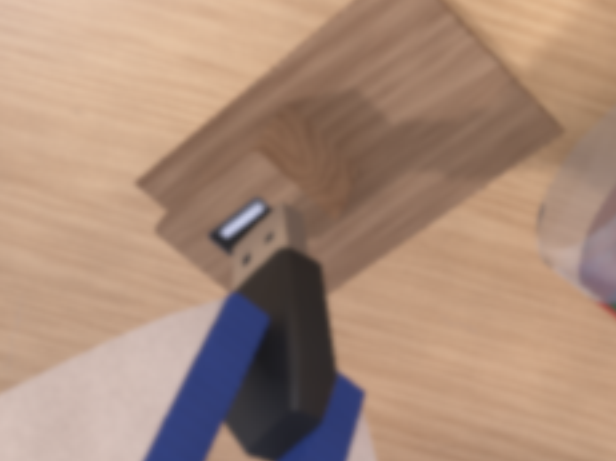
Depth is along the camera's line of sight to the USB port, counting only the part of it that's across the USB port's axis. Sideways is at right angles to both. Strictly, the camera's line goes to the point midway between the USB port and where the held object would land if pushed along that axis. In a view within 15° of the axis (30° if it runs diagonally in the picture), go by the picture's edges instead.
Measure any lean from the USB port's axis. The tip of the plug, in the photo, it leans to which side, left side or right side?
left
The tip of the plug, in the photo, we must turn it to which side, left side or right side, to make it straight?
right
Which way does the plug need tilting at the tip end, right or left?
Right
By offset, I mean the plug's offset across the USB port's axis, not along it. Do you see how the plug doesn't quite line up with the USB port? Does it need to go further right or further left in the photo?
It needs to go further left.
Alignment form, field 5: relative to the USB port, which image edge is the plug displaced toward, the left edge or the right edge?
Right edge
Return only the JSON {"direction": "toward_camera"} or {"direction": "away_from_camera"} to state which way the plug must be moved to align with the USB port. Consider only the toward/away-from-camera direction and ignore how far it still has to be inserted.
{"direction": "away_from_camera"}
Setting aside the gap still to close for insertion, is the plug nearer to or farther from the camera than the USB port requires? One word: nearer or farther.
nearer
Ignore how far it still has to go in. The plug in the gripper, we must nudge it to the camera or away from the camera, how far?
Away from the camera, 5.3 mm.
